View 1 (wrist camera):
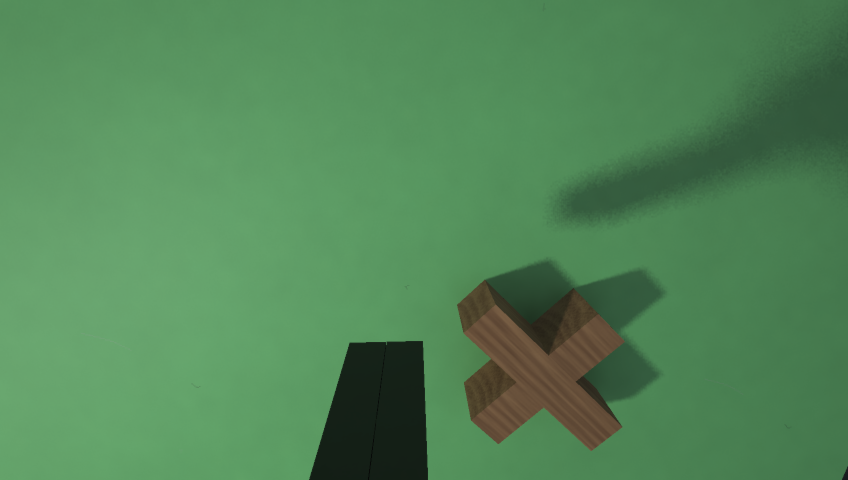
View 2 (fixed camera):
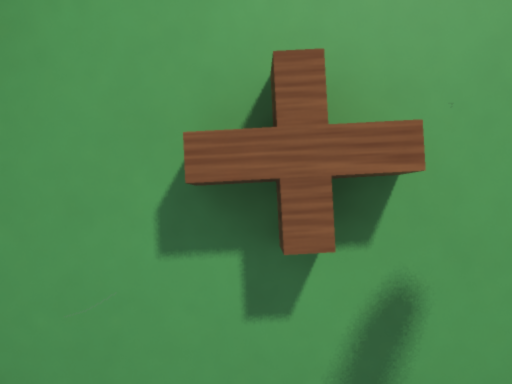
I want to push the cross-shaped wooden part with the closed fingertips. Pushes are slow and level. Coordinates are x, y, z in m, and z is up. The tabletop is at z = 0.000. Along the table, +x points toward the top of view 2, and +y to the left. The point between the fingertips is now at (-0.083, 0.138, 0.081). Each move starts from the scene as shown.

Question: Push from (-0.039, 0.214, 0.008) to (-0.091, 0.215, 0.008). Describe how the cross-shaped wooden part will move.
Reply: It slides along with almost no turn.

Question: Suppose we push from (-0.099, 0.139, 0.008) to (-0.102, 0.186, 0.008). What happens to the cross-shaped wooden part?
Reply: It slides along with almost no turn.

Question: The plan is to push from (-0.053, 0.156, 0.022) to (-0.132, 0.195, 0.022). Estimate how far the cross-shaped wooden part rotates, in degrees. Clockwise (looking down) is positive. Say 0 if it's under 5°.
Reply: 58

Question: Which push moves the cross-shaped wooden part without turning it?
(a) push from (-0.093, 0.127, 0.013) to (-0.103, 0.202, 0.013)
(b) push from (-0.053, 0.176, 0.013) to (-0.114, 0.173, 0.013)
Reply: (a)

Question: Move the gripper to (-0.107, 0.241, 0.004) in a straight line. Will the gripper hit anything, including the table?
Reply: Yes

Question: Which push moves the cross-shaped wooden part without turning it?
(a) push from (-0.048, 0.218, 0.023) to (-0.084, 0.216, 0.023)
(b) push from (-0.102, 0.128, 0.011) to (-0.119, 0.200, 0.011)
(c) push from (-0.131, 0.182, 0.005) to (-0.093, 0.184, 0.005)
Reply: (a)

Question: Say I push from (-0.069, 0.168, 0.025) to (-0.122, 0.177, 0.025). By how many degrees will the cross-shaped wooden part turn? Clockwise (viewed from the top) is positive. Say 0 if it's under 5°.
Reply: 40

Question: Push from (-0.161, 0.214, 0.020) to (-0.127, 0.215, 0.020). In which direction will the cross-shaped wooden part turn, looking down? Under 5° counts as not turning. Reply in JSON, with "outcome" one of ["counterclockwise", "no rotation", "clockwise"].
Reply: {"outcome": "no rotation"}
